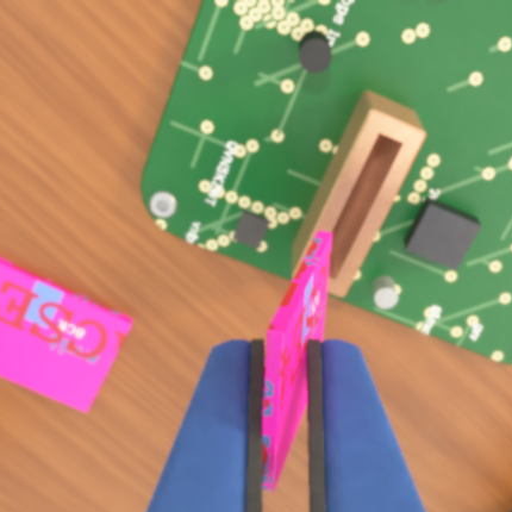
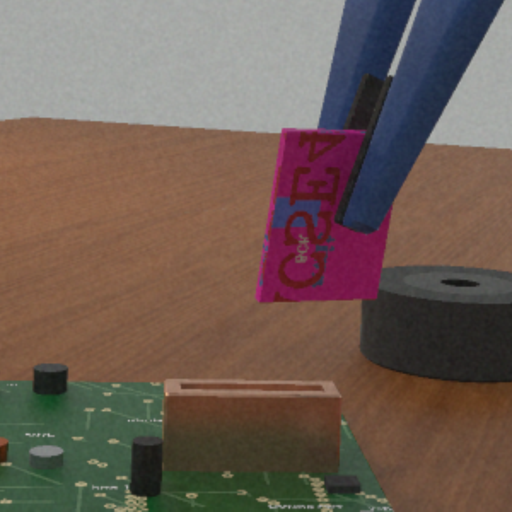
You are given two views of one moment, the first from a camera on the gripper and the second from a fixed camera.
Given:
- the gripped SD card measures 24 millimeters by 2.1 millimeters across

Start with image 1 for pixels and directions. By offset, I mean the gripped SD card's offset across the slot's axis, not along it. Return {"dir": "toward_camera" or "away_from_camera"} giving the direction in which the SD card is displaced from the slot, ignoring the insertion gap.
{"dir": "away_from_camera"}
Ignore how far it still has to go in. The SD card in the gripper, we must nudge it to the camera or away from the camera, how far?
To the camera, 8 mm.
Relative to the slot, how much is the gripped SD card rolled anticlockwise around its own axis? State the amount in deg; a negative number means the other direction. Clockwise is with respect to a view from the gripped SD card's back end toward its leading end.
19
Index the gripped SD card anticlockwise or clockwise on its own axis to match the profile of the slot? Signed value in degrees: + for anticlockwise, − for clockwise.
-19
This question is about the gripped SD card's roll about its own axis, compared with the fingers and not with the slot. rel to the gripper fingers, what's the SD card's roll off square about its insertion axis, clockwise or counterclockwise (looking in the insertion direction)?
clockwise
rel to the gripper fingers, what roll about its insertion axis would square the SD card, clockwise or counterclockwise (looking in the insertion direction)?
counterclockwise
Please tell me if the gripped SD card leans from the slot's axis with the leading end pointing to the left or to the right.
right
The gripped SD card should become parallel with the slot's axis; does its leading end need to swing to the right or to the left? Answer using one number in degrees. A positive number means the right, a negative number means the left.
-12
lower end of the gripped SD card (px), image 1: (319, 302)
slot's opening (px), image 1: (356, 209)
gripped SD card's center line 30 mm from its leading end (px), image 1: (274, 407)
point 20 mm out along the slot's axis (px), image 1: (365, 257)
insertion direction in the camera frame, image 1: [0.01, -0.50, 0.87]
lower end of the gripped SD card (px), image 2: (316, 299)
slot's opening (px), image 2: (252, 387)
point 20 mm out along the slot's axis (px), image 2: (256, 277)
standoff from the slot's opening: 17 mm
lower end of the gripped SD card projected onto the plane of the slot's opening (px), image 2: (312, 391)
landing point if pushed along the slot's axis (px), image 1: (316, 259)
